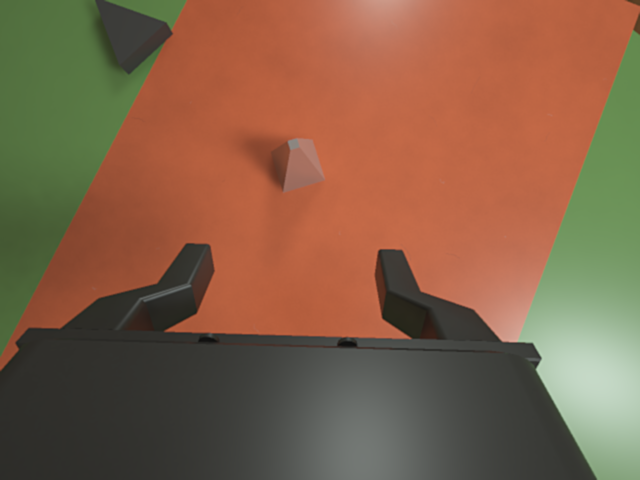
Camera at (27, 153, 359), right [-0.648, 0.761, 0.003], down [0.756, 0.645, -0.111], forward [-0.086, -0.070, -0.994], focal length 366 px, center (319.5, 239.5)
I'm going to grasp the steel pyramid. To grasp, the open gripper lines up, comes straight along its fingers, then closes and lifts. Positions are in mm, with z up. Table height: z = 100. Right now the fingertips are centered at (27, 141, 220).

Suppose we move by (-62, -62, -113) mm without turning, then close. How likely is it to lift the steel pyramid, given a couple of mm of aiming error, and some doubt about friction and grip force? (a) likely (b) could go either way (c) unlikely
b

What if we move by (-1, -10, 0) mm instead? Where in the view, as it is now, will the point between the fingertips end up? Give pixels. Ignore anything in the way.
(275, 242)
